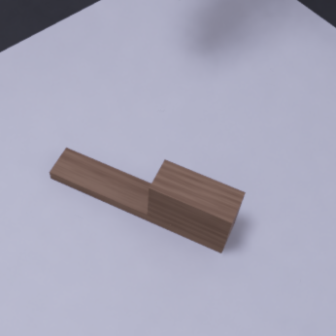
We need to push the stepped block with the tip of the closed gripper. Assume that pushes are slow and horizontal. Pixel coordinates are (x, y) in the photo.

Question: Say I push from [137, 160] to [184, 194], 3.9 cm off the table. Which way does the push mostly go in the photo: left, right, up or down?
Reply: right

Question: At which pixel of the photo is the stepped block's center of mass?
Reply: [173, 201]

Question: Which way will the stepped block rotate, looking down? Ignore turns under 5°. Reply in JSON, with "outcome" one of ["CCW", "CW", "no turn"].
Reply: {"outcome": "no turn"}
